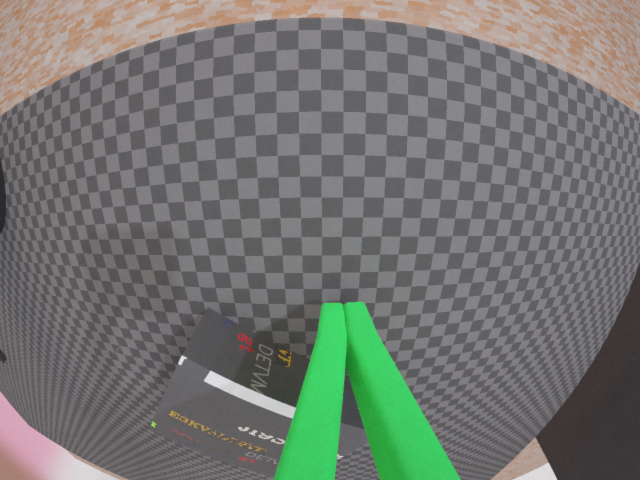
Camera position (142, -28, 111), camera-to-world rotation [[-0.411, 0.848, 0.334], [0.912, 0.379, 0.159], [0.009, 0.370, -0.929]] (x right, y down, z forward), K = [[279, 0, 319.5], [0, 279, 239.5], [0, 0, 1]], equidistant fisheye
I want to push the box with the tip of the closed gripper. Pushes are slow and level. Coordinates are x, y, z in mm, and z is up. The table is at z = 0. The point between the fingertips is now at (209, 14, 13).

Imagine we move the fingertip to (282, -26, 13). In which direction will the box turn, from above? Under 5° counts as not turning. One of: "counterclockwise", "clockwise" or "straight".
counterclockwise

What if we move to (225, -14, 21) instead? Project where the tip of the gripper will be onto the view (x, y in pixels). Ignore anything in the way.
(268, 339)

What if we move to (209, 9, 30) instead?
(334, 344)

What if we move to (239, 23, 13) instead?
(331, 369)

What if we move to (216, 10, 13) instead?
(327, 331)

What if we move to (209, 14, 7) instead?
(341, 313)
